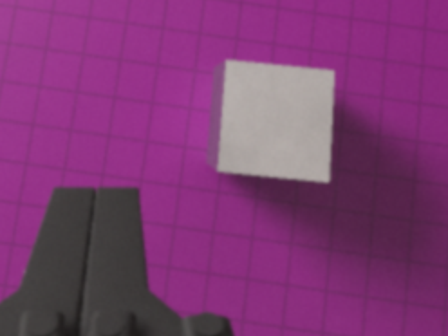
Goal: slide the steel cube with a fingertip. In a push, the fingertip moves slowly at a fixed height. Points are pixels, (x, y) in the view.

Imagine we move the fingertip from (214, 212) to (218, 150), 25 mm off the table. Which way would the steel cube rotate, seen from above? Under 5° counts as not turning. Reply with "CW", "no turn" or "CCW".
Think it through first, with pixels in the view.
In the view, it goes mostly up.
The center of mass is at (266, 119).
The push's line passes left of the center of mass.
Pushing up, left of the center of mass, turns it clockwise.
Answer: CW
